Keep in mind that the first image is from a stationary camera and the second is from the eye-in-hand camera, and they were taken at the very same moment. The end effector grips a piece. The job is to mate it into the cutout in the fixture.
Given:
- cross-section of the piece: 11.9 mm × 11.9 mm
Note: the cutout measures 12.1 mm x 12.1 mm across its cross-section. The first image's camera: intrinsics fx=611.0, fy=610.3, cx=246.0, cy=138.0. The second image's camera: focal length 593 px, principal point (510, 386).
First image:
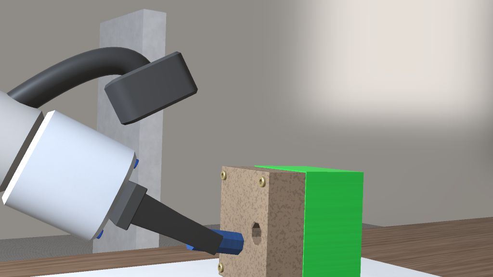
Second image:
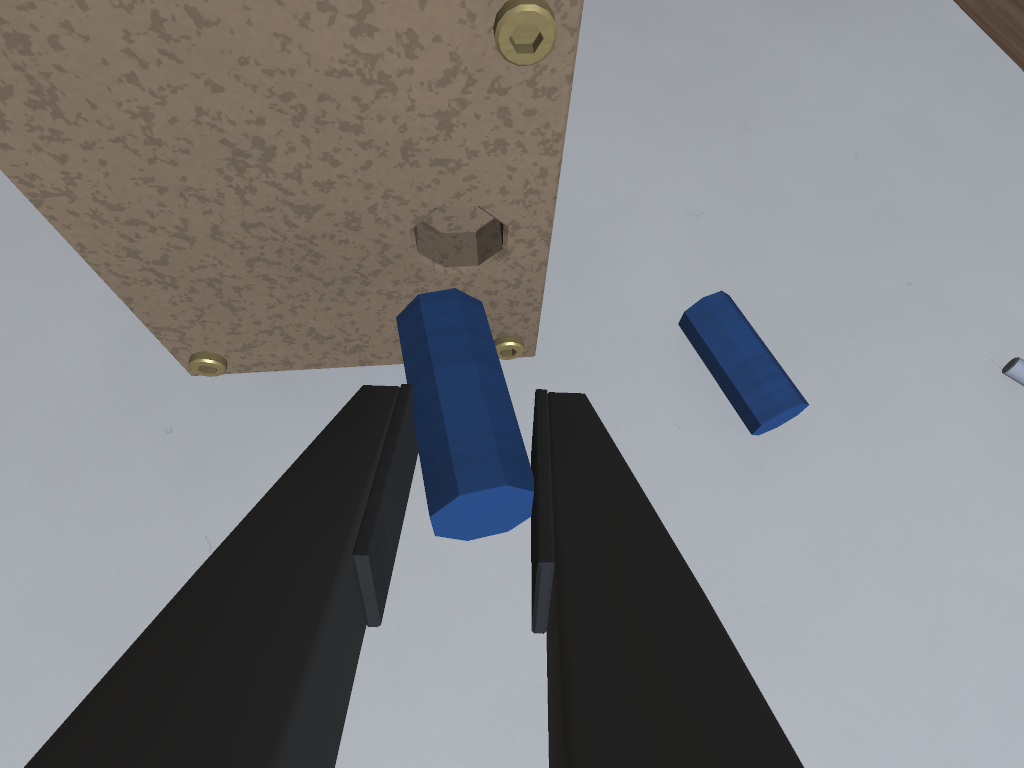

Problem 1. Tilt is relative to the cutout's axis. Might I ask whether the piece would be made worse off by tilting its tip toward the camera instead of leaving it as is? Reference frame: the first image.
No
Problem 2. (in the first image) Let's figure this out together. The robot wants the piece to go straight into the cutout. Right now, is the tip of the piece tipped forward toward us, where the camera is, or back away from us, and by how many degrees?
Back away from us, 10 degrees.
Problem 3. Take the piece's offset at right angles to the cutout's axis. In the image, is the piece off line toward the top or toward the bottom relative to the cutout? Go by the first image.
Toward the bottom
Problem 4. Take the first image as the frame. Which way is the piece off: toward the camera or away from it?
Away from the camera, 4 mm.
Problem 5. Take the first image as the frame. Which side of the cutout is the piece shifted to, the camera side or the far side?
The far side, 4 mm.
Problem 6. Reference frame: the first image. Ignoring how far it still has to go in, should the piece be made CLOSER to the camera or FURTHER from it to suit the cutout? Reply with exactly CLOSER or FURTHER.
CLOSER
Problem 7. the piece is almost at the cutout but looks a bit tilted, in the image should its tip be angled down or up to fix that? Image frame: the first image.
its tip should be angled up.
